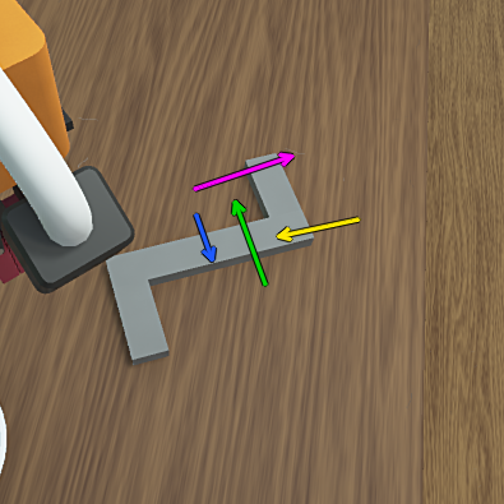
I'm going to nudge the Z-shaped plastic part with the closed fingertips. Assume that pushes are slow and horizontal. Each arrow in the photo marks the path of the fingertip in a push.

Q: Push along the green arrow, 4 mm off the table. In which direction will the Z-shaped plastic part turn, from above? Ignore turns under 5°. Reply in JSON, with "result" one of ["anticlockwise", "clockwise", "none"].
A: {"result": "anticlockwise"}
